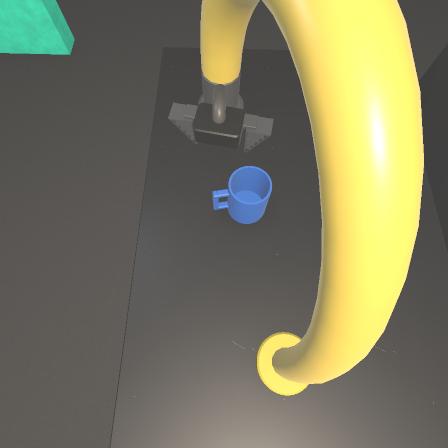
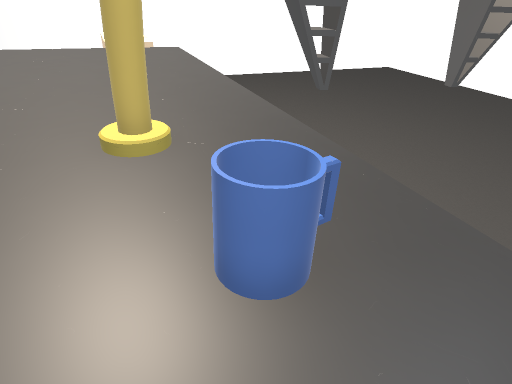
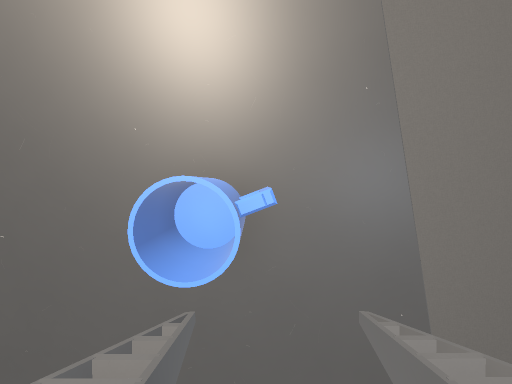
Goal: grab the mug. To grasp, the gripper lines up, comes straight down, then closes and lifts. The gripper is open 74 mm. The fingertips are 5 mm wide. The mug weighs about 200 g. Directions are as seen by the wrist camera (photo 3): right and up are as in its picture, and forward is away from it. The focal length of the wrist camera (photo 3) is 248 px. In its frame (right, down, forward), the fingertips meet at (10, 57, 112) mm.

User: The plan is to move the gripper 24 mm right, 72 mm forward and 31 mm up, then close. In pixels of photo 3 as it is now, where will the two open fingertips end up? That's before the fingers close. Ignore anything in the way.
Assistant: (251, 226) and (350, 226)

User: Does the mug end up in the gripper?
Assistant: No
